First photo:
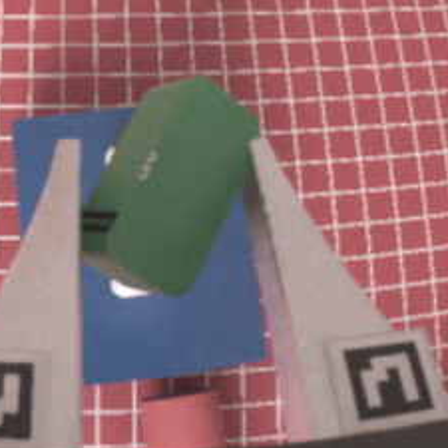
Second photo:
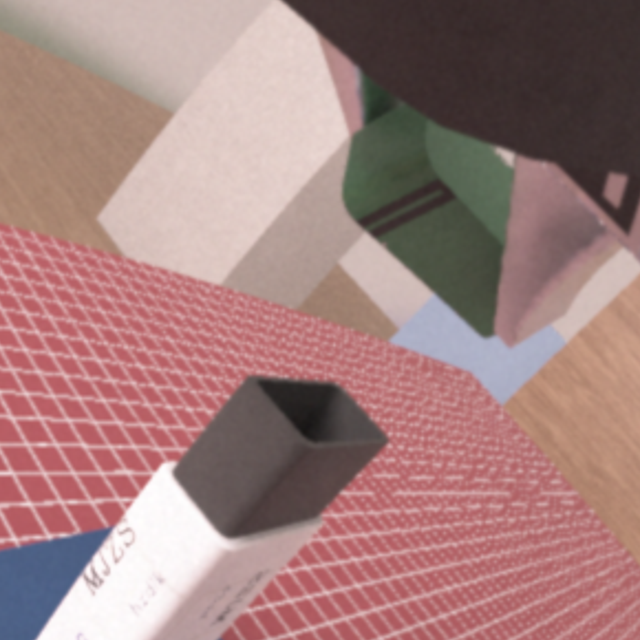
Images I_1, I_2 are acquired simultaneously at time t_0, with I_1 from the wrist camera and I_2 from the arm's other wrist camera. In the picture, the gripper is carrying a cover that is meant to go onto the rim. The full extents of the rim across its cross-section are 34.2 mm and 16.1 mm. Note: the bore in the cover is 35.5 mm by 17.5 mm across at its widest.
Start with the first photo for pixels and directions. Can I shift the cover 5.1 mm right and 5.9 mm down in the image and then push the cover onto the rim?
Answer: No. That move goes the wrong way. Swing the cover's top 28° left and 11° up in the image, pivoting on its leading end. Roll it 35° counterclockwise, as seen from its top. Move the cover 5.1 mm right and 5.9 mm up in the image. Then guide it straight on.

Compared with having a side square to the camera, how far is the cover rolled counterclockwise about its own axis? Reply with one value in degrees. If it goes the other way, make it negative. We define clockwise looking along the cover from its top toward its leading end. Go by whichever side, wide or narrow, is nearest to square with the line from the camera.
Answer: -33

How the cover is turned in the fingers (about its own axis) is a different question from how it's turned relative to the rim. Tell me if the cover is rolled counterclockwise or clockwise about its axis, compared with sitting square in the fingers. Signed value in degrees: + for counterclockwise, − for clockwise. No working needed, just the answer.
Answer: -31
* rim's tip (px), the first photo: (156, 191)
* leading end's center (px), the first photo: (146, 187)
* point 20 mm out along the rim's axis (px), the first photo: (164, 171)
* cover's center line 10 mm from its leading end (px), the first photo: (176, 185)
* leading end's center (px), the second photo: (425, 237)
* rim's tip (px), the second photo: (324, 410)
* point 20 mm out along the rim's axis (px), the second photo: (404, 324)
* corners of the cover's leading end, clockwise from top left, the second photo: (353, 121), (493, 261), (491, 349), (336, 207)
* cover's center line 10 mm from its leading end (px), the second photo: (479, 212)
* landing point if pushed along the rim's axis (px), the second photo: (288, 387)
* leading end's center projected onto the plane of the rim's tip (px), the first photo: (136, 216)

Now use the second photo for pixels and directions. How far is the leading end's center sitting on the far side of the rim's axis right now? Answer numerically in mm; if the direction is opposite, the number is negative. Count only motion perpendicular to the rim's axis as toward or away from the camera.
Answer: -3.0
